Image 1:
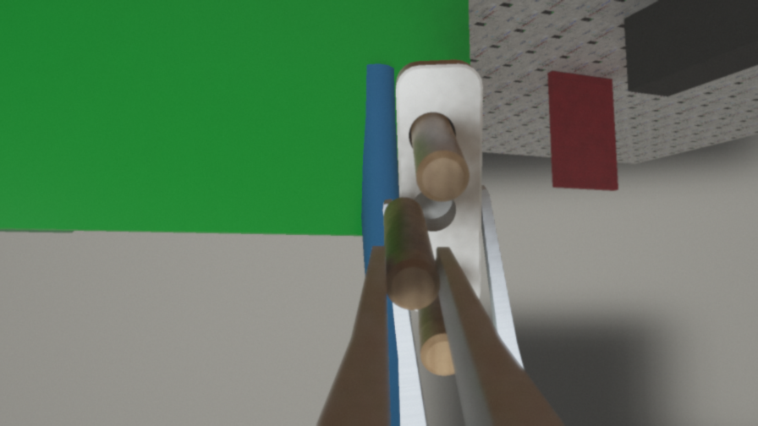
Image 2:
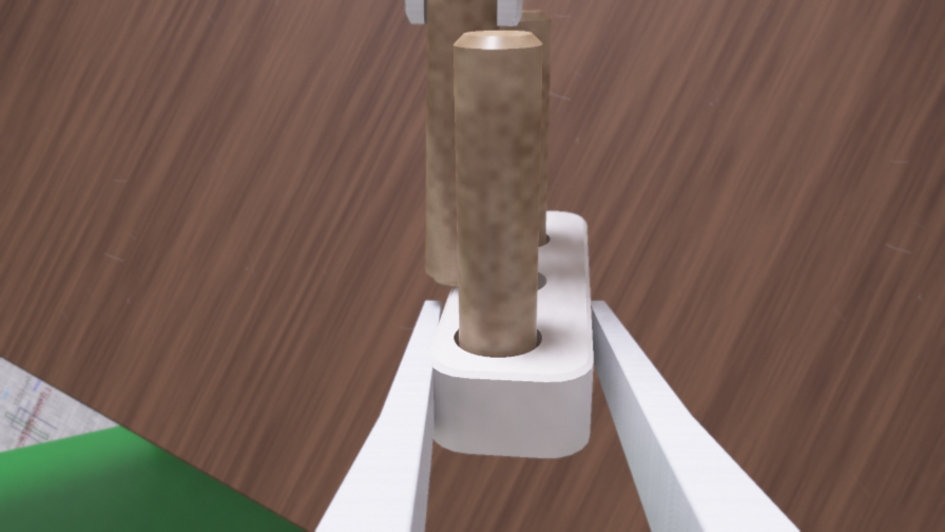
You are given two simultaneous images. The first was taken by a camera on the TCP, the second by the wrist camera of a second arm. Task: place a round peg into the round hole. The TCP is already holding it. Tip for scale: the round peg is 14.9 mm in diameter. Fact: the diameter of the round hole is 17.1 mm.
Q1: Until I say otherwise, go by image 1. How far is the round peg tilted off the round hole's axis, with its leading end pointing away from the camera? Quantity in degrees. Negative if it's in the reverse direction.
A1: 3
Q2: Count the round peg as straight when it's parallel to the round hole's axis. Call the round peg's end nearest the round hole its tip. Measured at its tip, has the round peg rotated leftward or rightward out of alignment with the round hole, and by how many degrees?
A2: Leftward, 2°
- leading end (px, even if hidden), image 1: (403, 215)
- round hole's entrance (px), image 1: (433, 210)
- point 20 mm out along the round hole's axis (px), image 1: (436, 229)
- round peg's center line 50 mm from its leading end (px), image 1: (409, 260)
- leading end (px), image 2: (458, 277)
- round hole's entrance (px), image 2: (509, 280)
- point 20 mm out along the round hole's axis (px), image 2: (509, 194)
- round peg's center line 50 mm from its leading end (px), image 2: (462, 48)
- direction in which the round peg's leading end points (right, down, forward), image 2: [-0.02, 0.95, 0.31]
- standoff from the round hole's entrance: 0.7 mm
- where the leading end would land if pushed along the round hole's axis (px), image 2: (458, 280)
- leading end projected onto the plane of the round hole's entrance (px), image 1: (403, 214)
